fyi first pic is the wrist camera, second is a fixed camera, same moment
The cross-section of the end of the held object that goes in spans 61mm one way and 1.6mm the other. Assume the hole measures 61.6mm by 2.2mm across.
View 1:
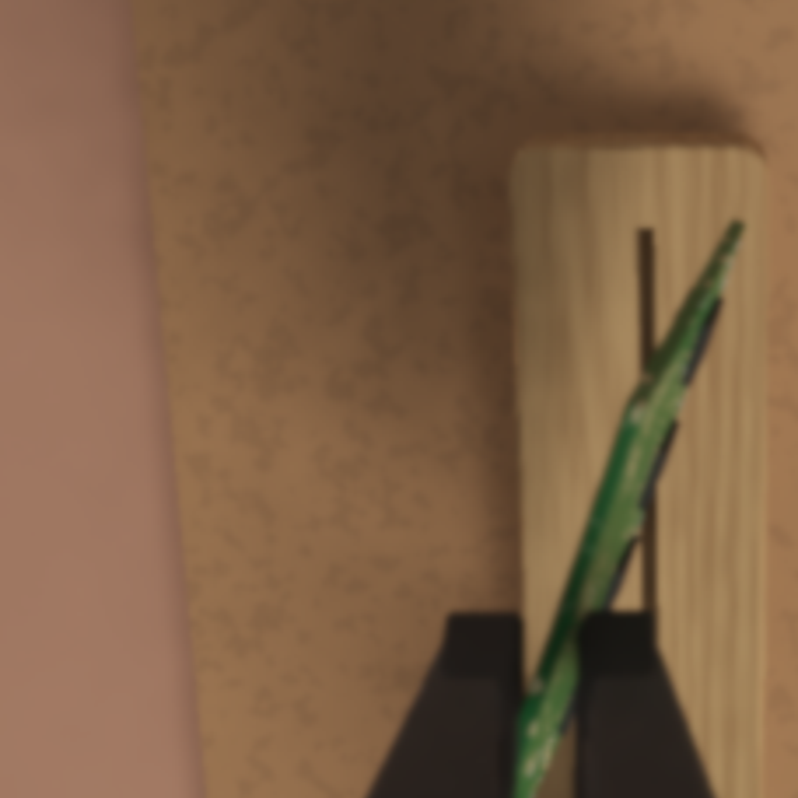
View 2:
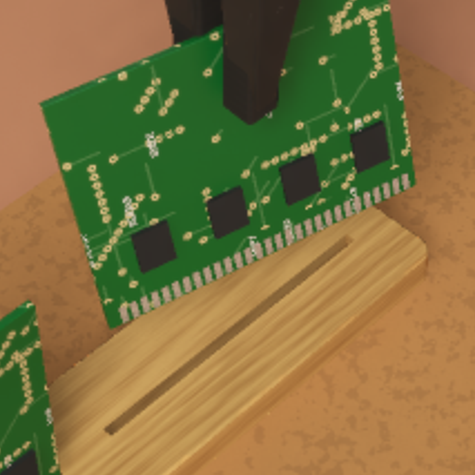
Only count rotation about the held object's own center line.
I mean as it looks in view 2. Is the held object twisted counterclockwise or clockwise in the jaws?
clockwise
